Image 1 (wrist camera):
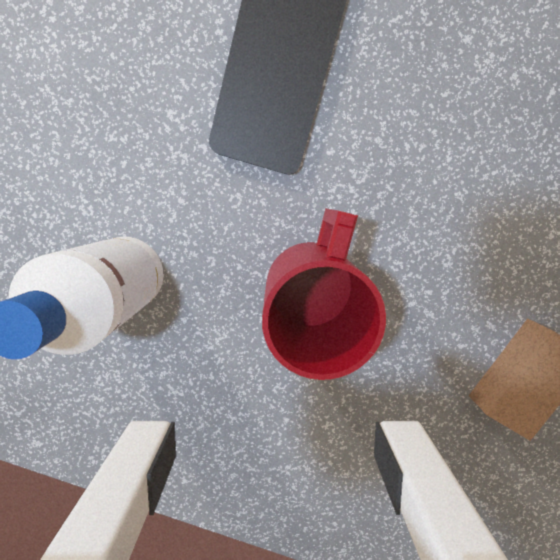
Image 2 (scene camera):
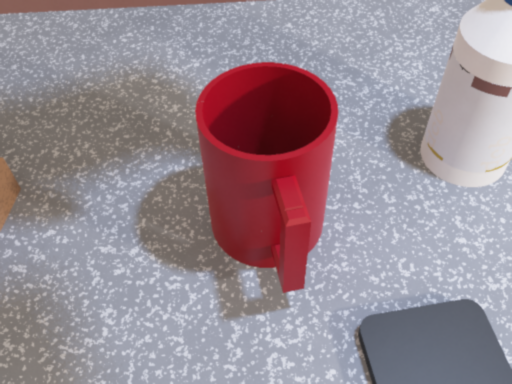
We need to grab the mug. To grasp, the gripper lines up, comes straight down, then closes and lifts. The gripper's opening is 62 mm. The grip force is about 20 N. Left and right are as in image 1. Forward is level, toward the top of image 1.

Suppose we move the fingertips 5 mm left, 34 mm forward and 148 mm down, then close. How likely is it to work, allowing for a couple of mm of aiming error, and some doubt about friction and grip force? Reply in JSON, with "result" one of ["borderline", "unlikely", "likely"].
{"result": "unlikely"}

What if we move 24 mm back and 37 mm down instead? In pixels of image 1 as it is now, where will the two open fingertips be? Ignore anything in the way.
(200, 438) and (350, 438)

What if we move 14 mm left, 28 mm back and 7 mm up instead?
(128, 533) and (329, 532)

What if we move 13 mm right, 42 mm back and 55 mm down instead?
(237, 450) and (370, 450)

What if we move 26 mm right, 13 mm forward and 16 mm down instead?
(260, 375) and (439, 376)
